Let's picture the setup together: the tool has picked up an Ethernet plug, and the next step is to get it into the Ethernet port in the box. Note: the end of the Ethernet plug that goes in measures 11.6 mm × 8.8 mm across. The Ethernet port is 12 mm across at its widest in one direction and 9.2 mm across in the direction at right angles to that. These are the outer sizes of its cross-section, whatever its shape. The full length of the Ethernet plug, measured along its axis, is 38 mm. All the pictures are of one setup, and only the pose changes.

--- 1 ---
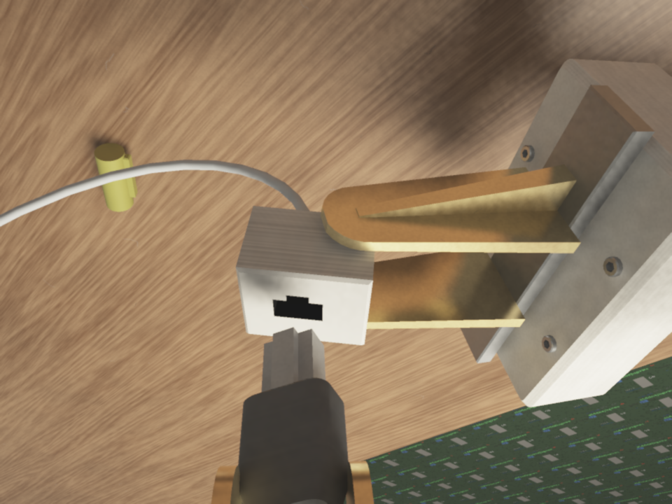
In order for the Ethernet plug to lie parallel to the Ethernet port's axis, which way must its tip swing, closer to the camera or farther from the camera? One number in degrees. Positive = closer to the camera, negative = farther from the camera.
8.5

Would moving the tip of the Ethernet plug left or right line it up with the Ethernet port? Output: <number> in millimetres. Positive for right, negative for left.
-0.5

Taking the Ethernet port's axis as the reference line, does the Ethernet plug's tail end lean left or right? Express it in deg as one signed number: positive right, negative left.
7.5

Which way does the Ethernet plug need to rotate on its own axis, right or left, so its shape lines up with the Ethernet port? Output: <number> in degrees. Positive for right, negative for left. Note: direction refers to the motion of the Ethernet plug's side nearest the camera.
24.8

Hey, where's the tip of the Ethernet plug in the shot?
x=294, y=343

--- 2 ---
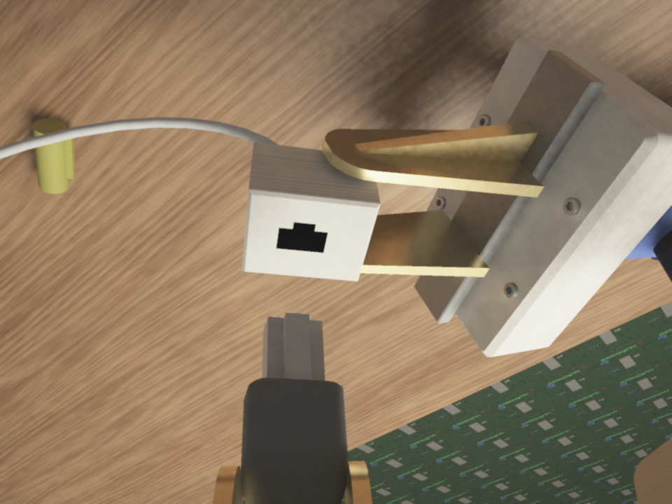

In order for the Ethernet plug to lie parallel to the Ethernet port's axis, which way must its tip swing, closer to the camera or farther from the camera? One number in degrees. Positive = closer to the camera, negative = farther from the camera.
-9.7

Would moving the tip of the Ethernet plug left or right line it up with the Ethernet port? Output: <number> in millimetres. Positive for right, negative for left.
2.1

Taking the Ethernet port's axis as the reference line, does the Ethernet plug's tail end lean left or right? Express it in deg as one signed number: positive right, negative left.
1.1

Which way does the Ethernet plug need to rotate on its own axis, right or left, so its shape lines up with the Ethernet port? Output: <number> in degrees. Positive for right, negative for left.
-4.2

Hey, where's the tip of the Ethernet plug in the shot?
x=292, y=325

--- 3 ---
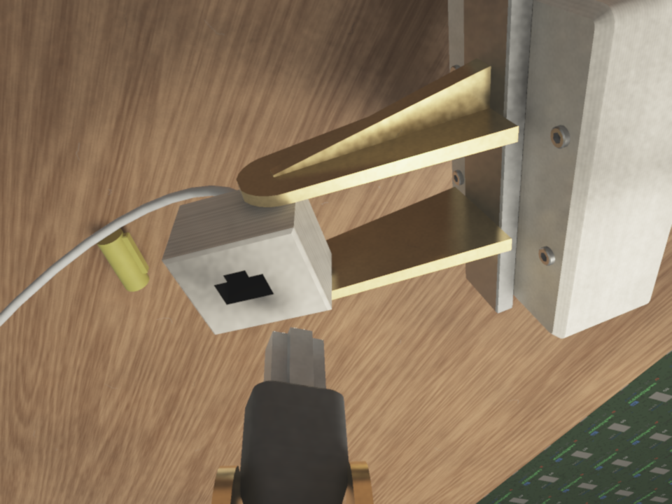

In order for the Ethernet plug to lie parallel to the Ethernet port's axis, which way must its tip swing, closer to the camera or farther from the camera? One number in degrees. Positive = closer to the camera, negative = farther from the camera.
1.0

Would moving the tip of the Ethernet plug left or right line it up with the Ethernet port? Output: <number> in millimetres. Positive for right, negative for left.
-12.5

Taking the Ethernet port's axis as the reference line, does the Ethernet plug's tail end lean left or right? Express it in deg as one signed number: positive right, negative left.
2.3

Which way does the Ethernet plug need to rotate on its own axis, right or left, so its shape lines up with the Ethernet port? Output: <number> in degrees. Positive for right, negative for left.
-36.0

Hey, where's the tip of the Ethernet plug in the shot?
x=294, y=343

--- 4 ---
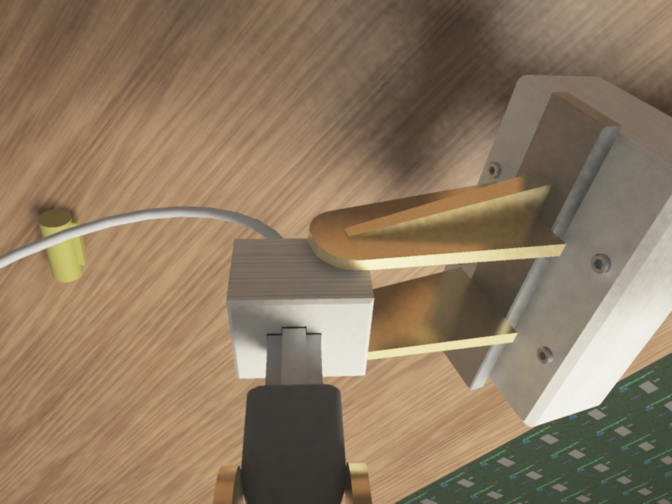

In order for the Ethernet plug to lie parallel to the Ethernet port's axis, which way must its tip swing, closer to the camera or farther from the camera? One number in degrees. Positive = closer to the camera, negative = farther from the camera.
0.0

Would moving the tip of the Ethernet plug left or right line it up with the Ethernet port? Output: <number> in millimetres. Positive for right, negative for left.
0.0

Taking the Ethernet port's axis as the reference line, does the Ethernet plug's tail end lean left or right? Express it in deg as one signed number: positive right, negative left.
0.0

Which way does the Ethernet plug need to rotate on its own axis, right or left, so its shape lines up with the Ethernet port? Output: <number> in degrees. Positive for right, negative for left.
0.0

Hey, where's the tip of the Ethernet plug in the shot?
x=294, y=343

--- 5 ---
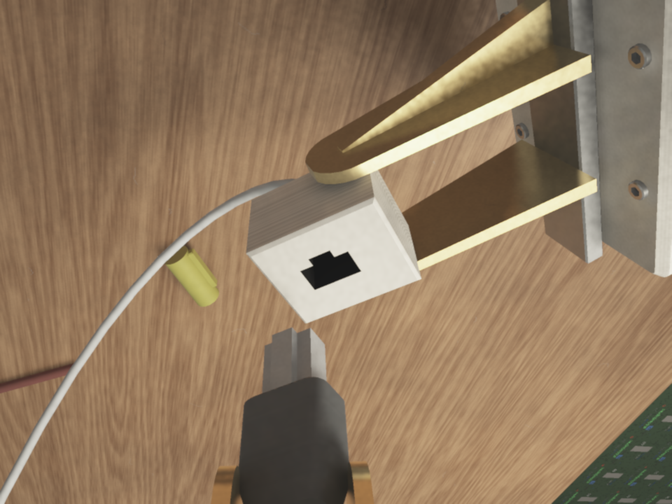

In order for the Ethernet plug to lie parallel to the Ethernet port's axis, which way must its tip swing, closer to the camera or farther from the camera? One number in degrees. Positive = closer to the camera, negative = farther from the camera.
0.1

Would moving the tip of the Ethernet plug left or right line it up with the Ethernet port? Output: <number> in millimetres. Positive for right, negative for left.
8.5

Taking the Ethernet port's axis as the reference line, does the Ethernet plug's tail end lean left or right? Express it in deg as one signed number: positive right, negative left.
-0.1

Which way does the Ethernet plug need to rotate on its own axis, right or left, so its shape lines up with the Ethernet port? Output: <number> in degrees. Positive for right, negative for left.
0.4

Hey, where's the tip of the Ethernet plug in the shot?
x=294, y=344

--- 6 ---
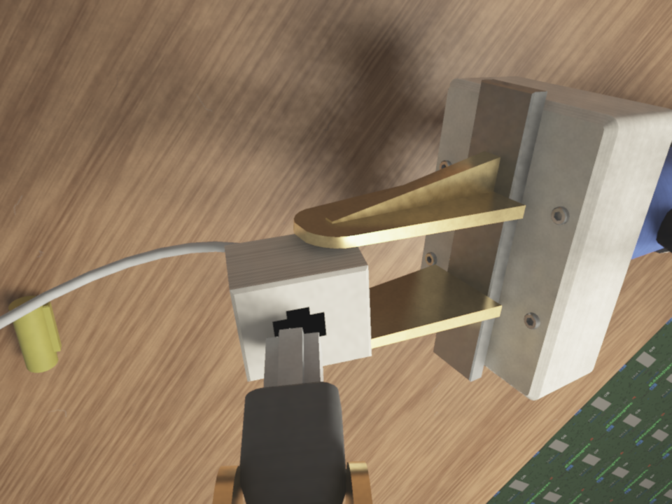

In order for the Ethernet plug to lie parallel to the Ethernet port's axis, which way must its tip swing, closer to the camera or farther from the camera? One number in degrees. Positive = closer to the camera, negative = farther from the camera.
-9.5

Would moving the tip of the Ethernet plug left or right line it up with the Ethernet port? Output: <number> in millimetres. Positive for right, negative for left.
2.1

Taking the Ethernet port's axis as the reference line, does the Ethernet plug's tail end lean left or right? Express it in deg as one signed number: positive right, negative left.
-11.6

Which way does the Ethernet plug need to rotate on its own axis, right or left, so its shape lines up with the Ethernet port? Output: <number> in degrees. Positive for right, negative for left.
3.7

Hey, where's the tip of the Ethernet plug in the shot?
x=294, y=343

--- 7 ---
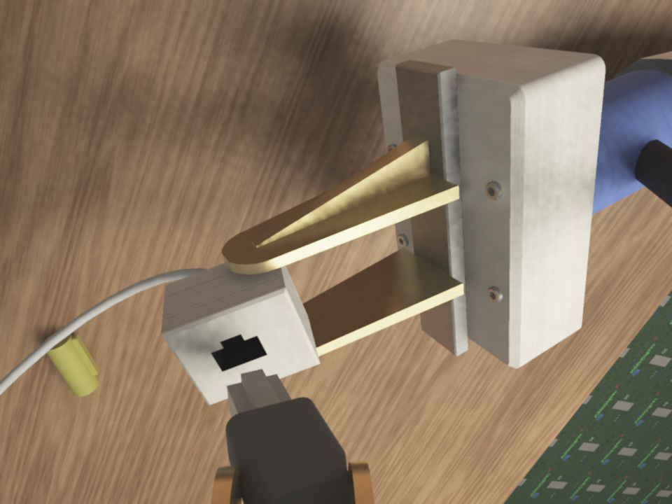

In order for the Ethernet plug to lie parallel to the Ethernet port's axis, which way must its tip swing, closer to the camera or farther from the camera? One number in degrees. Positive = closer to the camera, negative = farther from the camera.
12.3

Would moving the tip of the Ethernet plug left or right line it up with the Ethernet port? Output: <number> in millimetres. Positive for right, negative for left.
-2.2

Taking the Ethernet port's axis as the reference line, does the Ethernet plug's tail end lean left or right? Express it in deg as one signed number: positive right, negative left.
10.9

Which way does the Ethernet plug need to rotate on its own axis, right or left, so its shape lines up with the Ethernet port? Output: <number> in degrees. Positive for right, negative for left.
-19.5

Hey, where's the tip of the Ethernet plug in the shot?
x=252, y=391

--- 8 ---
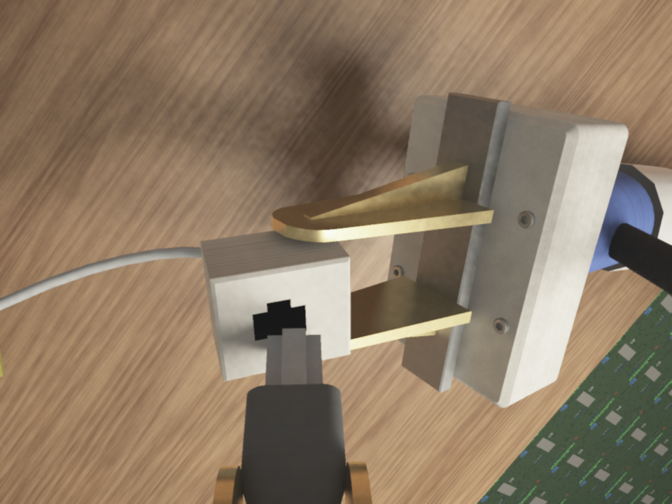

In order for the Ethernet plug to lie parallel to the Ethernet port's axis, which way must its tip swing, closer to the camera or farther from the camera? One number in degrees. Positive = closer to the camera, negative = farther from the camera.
-11.0

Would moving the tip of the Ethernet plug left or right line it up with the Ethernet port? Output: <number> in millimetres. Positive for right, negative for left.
-1.0

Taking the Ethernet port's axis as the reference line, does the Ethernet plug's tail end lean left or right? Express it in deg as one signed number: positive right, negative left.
-18.5

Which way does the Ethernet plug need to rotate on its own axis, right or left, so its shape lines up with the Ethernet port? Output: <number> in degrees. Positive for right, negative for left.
0.0

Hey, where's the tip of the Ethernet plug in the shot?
x=294, y=343
